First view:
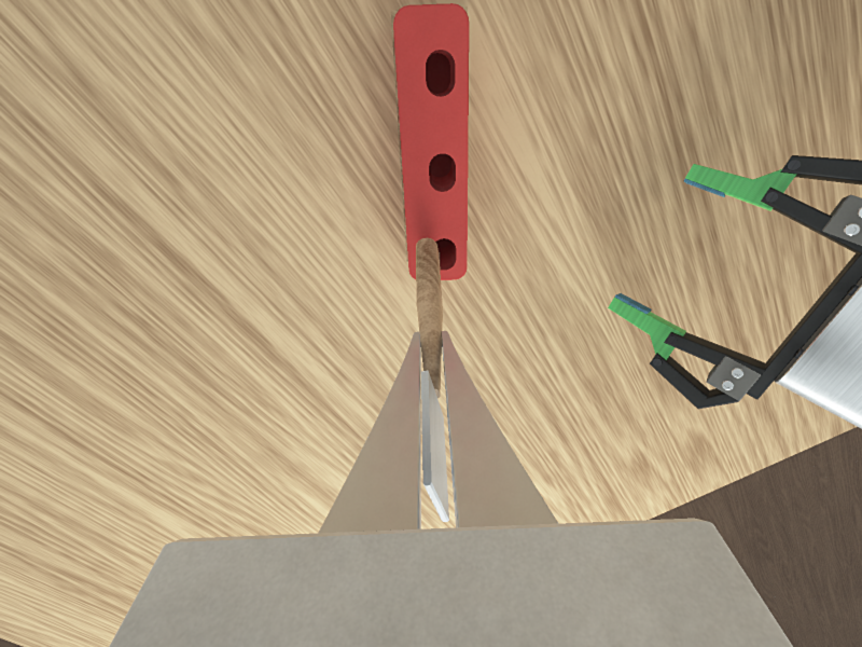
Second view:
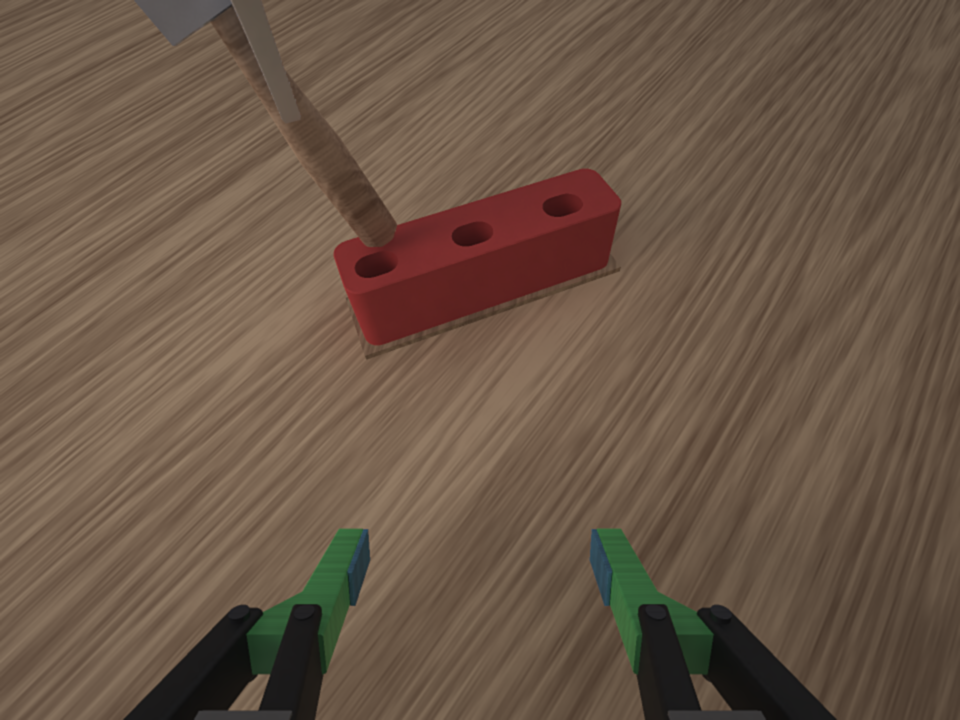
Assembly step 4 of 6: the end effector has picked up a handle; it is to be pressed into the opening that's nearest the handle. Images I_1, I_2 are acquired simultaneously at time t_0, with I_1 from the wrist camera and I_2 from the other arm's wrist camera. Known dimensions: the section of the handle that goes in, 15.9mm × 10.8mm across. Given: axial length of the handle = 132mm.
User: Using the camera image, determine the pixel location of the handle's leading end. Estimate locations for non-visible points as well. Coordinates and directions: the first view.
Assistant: (427, 246)

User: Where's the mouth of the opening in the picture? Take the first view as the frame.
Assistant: (444, 254)

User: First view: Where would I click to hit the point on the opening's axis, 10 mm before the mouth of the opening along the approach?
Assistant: (444, 261)

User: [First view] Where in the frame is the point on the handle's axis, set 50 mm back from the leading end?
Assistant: (430, 314)

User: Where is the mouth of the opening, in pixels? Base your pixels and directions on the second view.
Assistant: (376, 264)

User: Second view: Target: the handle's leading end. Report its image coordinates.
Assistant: (384, 238)

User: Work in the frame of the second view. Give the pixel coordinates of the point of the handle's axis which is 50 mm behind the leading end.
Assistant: (314, 141)

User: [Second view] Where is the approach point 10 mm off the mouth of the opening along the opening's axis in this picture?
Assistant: (370, 246)

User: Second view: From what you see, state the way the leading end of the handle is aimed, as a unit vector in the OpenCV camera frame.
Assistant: [0.30, 0.43, 0.85]

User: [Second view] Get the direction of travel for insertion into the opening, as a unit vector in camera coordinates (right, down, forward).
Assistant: [0.05, 0.55, 0.84]

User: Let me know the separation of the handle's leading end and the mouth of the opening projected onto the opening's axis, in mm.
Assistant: 3.9 mm

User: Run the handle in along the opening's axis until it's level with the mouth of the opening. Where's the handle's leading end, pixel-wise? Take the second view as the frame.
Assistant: (386, 245)

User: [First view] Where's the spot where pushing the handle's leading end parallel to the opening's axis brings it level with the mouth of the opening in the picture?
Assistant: (427, 243)

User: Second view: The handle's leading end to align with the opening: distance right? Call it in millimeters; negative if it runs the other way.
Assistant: -6.0

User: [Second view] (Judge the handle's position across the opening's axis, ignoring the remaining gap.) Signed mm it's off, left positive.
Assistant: -6.0 mm

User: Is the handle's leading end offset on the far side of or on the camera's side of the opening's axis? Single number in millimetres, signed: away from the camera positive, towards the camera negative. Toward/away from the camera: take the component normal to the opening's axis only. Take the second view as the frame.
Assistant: 9.2

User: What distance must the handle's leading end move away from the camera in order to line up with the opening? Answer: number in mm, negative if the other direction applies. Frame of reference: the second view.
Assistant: -9.2

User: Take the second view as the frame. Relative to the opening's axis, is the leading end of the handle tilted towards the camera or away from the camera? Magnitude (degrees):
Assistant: away, 1 degree

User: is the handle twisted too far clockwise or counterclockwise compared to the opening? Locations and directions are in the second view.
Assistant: counterclockwise

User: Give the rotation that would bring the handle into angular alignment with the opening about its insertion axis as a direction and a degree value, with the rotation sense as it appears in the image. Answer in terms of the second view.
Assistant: clockwise 10 deg

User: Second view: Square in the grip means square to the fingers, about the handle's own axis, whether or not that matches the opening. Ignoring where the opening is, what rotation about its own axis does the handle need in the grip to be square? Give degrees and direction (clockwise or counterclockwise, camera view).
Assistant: 10° clockwise
